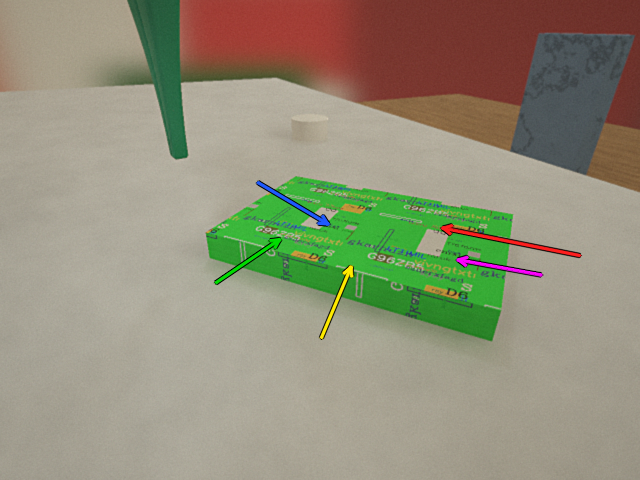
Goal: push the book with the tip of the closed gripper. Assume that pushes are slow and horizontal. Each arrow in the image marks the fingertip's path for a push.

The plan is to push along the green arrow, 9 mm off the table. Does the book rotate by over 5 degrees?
Yes

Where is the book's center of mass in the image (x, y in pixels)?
[366, 235]
